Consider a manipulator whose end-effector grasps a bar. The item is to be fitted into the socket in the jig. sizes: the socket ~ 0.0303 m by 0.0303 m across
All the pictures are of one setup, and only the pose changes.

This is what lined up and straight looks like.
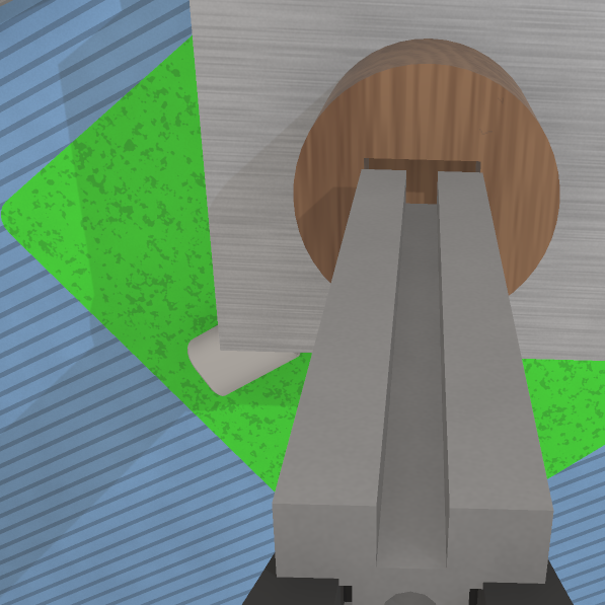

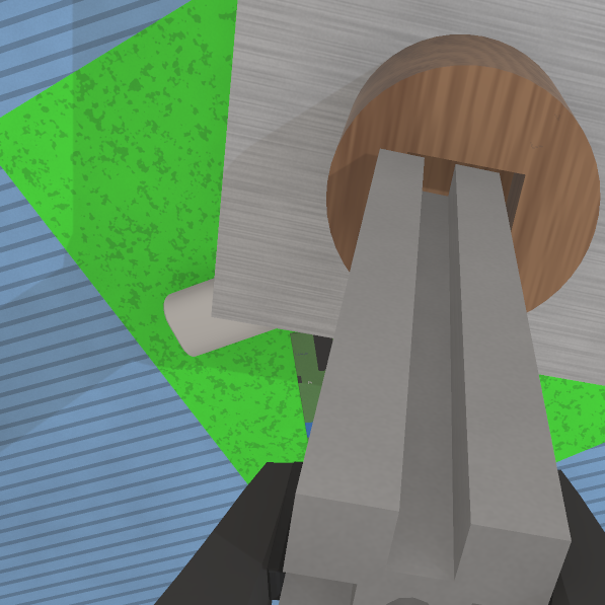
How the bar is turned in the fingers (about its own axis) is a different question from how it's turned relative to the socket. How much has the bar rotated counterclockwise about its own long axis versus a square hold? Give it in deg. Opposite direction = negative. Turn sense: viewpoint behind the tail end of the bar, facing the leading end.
-10

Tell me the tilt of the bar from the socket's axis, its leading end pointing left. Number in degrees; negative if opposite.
-1

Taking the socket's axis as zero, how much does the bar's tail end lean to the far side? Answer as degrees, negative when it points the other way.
0

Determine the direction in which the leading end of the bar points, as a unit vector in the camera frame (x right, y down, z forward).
[0.02, -0.47, 0.88]

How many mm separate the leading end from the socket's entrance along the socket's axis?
4 mm

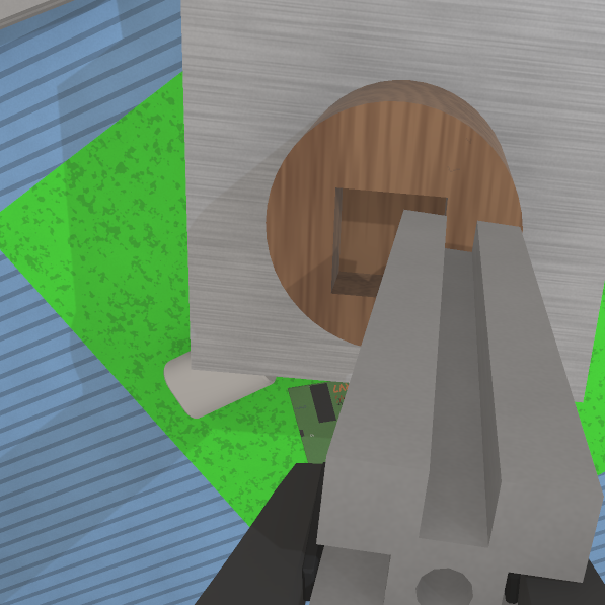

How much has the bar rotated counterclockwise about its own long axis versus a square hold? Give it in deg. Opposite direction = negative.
-7

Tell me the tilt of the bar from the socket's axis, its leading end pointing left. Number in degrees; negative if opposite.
-1

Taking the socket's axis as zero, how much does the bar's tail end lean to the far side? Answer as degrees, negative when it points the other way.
-3

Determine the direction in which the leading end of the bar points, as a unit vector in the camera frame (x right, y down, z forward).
[0.04, -0.35, 0.94]

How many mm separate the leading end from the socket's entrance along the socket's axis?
15 mm

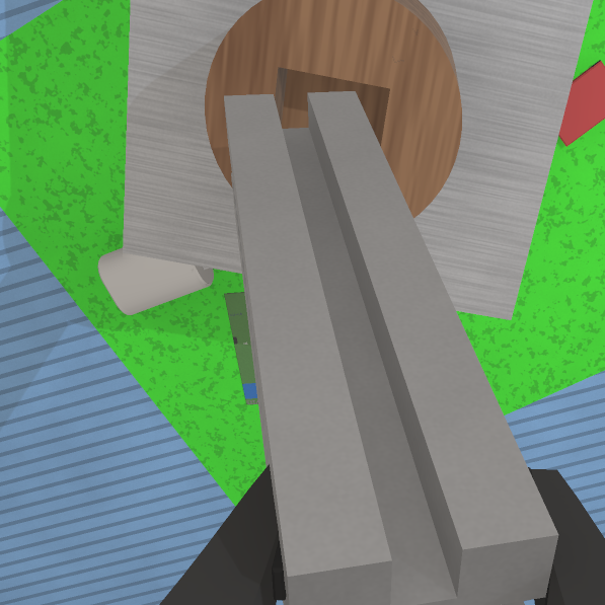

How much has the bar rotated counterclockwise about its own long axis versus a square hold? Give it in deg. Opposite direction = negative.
-1

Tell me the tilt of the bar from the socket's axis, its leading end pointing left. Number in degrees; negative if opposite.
13

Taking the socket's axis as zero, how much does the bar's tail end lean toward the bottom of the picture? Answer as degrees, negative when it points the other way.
11

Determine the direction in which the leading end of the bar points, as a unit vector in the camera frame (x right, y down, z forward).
[-0.23, -0.60, 0.77]

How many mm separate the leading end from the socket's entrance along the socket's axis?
Hard to tell from nearly end-on: probably 12 to 37 mm. A side view would settle it.
